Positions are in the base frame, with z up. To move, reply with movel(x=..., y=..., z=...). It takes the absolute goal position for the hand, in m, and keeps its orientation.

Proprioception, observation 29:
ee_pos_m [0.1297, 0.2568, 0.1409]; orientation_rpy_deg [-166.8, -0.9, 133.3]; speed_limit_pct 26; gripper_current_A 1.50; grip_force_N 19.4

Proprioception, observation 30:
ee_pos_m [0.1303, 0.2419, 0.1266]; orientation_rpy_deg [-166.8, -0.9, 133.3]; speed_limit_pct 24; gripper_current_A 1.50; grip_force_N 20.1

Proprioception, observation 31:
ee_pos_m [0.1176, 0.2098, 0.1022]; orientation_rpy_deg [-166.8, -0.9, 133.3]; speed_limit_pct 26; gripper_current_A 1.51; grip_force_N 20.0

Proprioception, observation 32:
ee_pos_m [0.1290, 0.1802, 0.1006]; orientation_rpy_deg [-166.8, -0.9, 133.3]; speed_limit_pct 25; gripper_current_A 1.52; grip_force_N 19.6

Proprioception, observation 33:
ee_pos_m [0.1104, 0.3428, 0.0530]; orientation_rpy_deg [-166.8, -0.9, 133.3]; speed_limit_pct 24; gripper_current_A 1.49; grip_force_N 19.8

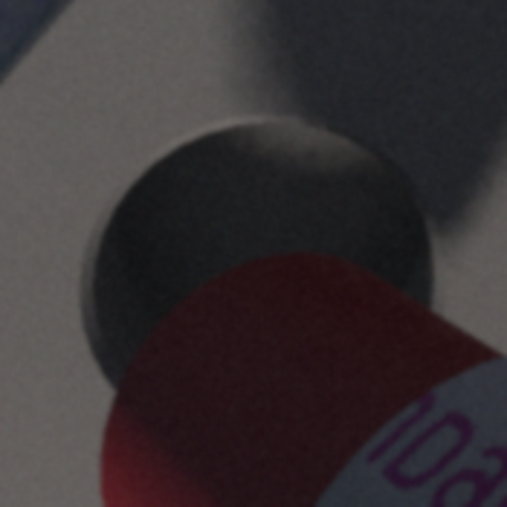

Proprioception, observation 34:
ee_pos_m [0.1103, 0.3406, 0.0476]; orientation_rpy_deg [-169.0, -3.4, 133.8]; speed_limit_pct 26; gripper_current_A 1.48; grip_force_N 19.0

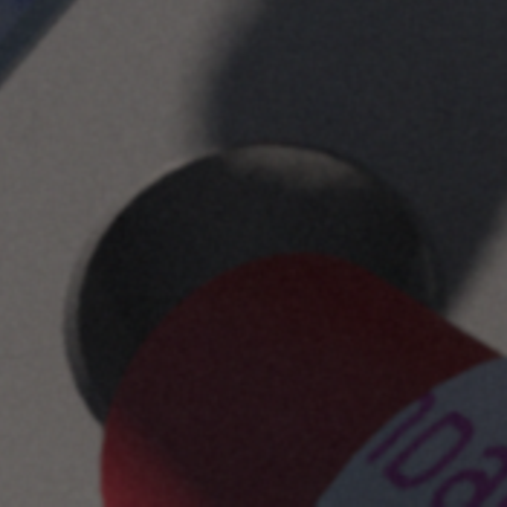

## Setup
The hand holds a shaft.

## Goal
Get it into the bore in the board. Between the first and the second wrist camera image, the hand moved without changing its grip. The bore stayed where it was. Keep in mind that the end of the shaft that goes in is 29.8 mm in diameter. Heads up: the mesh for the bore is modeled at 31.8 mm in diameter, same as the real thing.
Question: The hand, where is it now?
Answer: [0.1103, 0.3406, 0.0476]
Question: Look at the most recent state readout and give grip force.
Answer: 19.0 N
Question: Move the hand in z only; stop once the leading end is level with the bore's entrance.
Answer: movel(x=0.1103, y=0.3406, z=0.0397)
